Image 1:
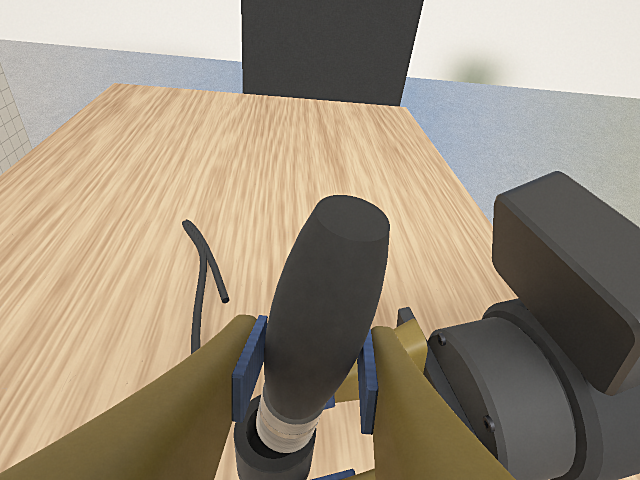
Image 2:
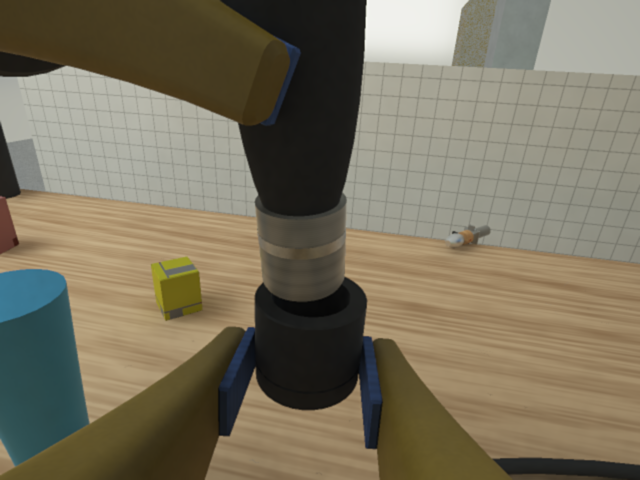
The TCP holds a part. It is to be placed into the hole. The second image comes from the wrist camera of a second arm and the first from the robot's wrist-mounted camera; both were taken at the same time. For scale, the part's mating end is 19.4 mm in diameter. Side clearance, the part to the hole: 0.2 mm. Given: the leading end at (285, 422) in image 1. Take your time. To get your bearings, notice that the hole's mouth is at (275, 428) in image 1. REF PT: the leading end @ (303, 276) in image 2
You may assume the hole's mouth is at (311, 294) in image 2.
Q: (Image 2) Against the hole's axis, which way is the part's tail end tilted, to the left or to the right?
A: left
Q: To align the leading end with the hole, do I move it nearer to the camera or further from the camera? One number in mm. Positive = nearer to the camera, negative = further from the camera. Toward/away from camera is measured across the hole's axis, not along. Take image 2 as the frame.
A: -2.7
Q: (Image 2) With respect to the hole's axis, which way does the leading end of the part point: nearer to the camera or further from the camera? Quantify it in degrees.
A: further, 6°
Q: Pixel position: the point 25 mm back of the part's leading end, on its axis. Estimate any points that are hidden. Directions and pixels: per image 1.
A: (298, 383)
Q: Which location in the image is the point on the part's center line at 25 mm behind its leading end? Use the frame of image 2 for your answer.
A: (300, 176)
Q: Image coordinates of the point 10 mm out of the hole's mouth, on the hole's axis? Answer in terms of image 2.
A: (313, 258)
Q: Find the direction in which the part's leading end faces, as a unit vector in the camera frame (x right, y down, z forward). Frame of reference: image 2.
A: [0.01, 0.87, 0.49]
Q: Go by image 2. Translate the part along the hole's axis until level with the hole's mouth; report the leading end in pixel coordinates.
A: (302, 300)
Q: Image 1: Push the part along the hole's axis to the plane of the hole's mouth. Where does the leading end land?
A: (284, 432)
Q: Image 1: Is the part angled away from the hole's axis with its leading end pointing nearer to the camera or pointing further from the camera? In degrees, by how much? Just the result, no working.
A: further, 2°
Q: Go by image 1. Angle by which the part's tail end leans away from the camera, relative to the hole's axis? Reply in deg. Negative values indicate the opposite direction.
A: -2
